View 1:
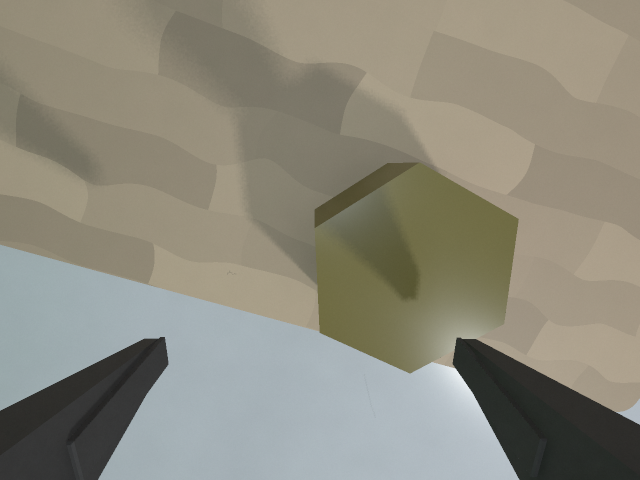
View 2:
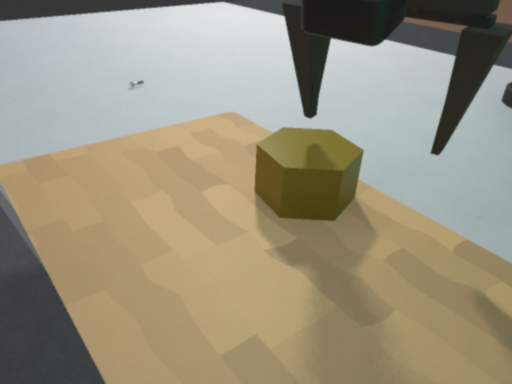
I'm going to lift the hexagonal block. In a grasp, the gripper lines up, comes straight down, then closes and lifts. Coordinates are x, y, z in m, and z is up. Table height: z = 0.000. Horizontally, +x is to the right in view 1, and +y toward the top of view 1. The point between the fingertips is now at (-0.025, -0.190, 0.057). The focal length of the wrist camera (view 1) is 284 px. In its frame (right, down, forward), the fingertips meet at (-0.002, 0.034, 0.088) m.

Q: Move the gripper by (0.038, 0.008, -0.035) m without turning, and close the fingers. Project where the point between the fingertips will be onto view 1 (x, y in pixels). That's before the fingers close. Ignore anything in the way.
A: (402, 281)

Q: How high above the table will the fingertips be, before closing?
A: 0.021 m

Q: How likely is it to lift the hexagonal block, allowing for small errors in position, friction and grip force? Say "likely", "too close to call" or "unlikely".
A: likely

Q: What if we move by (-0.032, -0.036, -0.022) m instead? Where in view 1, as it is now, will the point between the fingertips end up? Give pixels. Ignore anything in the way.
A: (236, 392)
